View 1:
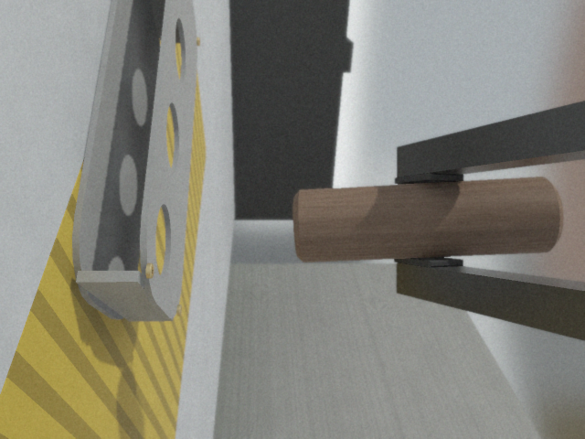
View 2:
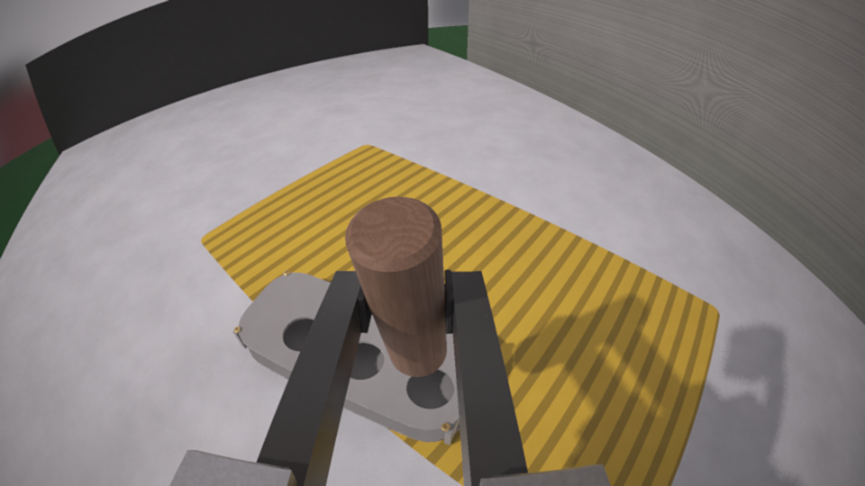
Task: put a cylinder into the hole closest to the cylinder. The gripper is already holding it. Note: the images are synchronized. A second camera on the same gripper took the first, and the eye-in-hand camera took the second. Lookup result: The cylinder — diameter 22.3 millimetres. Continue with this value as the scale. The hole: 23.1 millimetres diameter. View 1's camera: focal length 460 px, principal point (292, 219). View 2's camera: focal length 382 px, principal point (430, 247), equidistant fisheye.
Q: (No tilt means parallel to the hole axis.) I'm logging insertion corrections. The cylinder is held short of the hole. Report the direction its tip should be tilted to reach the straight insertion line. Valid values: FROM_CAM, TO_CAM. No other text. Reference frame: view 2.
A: TO_CAM

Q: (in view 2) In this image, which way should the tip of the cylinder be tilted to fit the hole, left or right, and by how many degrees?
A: Left, 3.3 degrees

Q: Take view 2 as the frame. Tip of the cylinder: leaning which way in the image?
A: Right

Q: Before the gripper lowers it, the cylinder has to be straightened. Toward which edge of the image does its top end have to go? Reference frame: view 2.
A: Right

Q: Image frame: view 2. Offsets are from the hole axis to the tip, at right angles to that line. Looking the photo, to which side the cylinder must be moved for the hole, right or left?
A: Right

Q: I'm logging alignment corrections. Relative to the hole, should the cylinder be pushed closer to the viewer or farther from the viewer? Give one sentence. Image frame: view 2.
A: It should be pushed farther from the viewer.
